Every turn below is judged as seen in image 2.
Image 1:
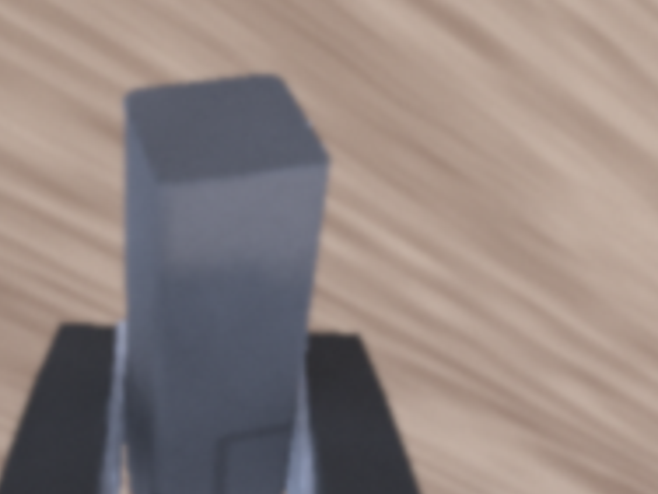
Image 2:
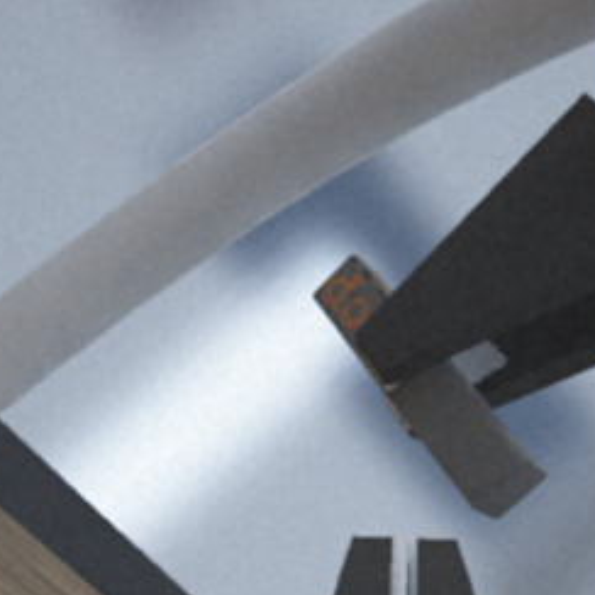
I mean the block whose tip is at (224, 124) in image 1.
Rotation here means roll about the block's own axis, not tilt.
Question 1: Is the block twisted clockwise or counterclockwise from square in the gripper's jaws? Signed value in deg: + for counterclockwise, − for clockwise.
+16.2
